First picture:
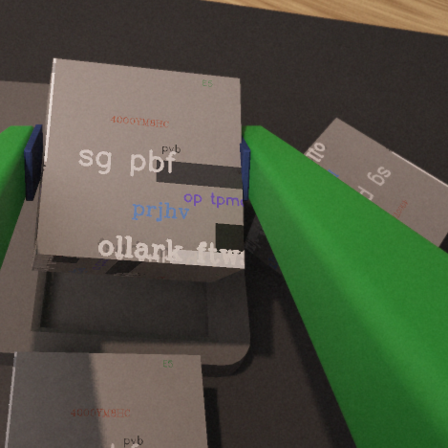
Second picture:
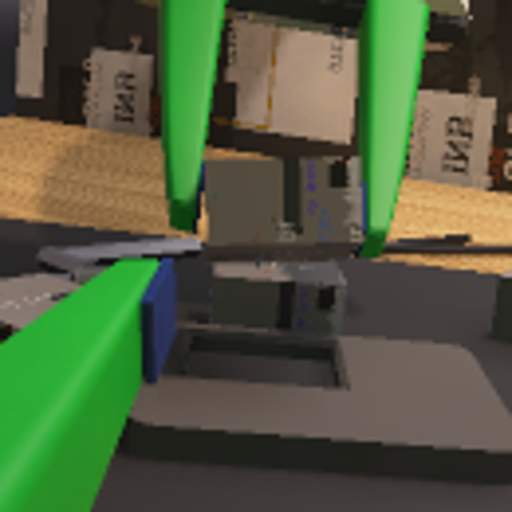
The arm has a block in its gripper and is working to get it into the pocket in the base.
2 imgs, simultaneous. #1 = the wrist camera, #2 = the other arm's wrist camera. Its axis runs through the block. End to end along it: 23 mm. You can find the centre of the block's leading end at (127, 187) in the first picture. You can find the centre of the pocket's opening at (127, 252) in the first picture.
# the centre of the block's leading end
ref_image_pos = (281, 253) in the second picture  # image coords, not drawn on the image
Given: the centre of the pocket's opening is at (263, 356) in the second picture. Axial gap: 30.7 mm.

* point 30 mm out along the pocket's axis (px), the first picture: (136, 190)
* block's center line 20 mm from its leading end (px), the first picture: (142, 163)
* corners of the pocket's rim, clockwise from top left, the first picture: (56, 181), (202, 191), (210, 334), (39, 324)
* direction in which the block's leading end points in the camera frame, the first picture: [-0.16, 0.36, 0.92]
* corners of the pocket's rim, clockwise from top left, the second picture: (192, 329), (333, 341), (343, 387), (182, 374)
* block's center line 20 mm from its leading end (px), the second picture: (279, 184)
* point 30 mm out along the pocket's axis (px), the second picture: (273, 255)
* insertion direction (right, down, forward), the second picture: [-0.10, 0.98, 0.18]
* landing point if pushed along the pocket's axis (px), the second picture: (270, 357)
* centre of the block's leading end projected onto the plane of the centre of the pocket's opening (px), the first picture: (119, 251)

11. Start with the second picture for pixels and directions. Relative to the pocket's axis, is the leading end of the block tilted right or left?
right

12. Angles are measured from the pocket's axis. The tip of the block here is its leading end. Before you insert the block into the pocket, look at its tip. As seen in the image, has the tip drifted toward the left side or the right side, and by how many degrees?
The right side, 7 degrees

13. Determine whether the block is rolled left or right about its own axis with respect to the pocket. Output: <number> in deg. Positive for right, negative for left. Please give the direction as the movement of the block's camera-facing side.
2

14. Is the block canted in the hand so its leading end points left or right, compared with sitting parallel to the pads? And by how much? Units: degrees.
right, 9°

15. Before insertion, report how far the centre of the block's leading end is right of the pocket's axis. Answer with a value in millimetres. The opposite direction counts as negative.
2

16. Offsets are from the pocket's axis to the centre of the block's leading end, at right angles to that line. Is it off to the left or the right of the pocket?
right

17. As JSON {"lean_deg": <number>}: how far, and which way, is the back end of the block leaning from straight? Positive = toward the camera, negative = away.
{"lean_deg": -19}

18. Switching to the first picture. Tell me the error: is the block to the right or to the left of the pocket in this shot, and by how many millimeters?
To the left, 2 millimeters

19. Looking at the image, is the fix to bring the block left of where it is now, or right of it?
The fix is to bring it right.
